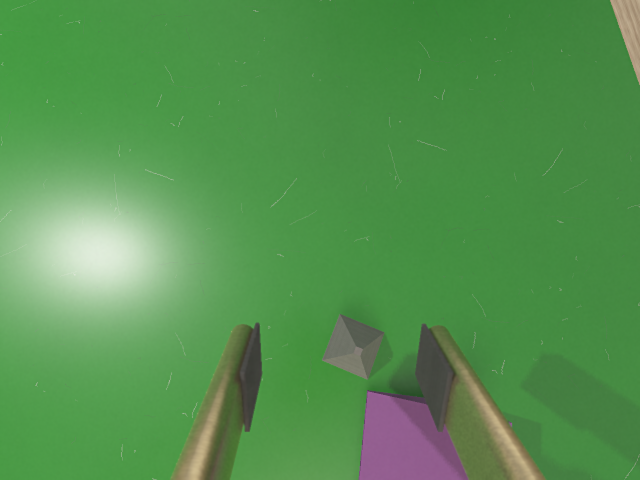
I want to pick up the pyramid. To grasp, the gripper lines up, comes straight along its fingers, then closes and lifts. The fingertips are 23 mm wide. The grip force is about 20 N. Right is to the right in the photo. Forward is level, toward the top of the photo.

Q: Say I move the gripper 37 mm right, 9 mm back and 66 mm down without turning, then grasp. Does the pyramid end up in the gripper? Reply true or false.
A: false
